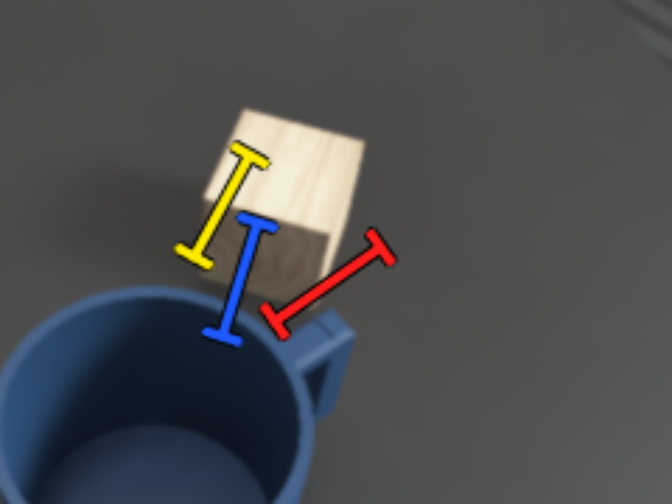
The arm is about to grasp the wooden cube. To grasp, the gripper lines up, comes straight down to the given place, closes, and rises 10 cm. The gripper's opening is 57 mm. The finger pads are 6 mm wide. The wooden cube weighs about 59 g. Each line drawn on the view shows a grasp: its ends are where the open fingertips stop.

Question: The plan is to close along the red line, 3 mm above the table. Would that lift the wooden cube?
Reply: No.
